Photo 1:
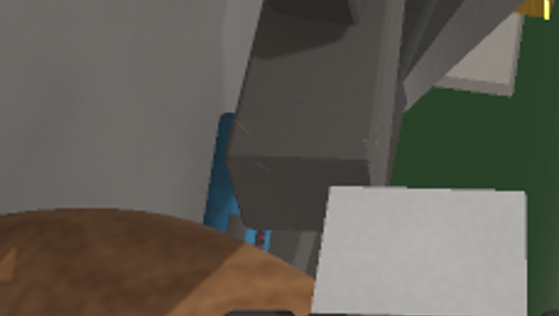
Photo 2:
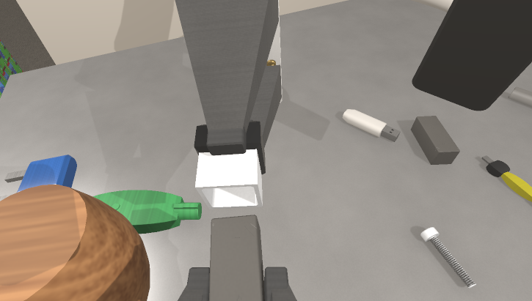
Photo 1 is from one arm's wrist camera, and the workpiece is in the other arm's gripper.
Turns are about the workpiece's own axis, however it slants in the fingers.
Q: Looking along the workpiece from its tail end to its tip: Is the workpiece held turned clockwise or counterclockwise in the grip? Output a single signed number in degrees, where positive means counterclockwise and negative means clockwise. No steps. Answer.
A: 6
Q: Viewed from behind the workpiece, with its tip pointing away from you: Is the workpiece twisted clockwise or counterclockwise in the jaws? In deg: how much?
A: 6° counterclockwise
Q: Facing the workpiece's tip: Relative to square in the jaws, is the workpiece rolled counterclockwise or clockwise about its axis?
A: Clockwise
